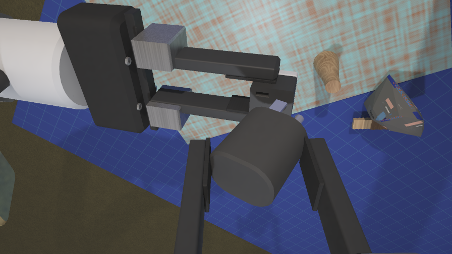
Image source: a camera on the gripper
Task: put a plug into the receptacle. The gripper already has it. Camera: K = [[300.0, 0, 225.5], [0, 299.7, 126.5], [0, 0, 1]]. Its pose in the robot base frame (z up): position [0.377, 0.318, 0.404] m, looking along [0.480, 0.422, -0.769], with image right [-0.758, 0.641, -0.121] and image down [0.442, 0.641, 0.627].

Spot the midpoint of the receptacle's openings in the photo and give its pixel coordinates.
[270, 105]

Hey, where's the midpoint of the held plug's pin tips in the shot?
[289, 114]

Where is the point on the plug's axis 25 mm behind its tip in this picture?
[268, 141]

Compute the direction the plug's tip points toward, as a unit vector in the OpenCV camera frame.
[0.55, -0.57, 0.61]

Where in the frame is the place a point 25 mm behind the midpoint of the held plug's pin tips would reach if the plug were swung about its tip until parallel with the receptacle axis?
[283, 144]

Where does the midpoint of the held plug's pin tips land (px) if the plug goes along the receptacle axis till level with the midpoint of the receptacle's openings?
[291, 104]

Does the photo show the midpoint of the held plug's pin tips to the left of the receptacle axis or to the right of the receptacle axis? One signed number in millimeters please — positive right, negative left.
12

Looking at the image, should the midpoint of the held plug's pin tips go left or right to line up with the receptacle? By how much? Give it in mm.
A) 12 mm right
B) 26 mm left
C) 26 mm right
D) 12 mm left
D

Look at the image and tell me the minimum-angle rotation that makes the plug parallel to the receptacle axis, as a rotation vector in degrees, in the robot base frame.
[-9, -15, 0]

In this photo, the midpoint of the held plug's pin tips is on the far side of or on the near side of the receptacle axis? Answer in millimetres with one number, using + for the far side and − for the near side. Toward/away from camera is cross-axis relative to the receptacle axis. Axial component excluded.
-4

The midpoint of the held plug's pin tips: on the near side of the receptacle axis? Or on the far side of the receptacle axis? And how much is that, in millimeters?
4 mm to the near side

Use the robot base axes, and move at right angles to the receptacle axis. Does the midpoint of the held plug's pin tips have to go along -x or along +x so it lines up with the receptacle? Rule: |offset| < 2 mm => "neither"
+x

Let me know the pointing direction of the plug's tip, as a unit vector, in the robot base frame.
[-0.37, 0.24, -0.89]

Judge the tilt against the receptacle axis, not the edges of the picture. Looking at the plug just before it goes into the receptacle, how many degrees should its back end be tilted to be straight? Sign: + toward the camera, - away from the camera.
+4°

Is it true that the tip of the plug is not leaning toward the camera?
No

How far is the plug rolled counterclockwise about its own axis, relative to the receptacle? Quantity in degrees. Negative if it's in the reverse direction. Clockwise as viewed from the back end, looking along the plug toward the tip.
0
